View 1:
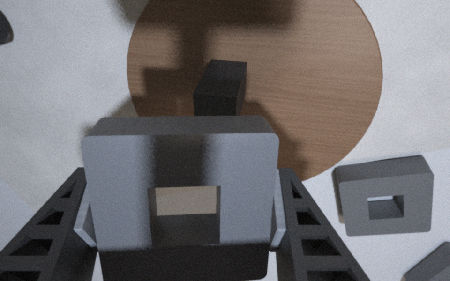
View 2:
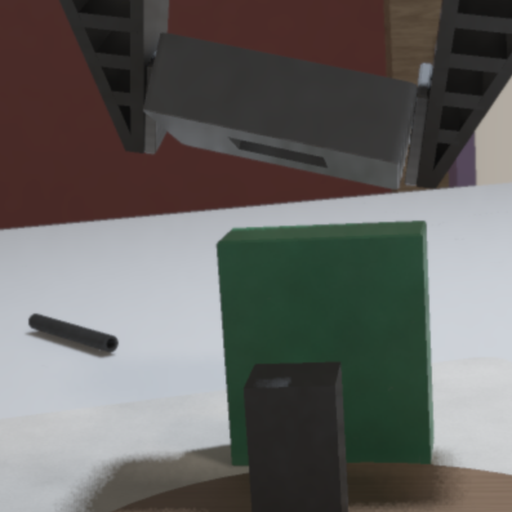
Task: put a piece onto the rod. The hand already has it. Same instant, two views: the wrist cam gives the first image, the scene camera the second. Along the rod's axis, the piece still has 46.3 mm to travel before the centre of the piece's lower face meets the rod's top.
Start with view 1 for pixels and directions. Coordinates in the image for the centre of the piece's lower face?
(186, 189)

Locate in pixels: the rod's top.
(214, 114)

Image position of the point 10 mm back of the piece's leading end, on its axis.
(185, 207)

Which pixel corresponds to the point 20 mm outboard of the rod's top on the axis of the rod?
(204, 141)

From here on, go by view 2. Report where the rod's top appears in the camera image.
(293, 374)

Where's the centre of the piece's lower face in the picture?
(279, 153)

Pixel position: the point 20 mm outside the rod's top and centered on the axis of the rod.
(287, 280)

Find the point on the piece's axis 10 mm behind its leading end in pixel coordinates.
(290, 104)

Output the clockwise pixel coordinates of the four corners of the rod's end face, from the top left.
(254, 364), (340, 361), (335, 385), (243, 388)

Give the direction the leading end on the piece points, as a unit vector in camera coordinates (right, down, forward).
[-0.22, 0.97, 0.03]

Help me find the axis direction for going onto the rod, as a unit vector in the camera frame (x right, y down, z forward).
[0.07, 0.97, 0.22]

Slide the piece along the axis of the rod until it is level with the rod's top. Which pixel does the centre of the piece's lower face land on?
(292, 374)

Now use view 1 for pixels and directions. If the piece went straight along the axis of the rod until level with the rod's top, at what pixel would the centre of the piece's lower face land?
(214, 115)

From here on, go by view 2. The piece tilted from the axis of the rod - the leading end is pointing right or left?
left

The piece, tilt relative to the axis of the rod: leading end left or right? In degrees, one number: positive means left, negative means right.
16

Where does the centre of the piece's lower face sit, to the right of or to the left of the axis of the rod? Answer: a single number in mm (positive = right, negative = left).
-0.2

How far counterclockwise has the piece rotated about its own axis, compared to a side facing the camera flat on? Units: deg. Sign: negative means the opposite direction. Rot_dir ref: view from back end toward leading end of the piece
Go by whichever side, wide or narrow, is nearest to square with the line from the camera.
-6

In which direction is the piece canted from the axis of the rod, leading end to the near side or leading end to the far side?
near side

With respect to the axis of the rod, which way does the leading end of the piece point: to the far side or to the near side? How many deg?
near side, 12°
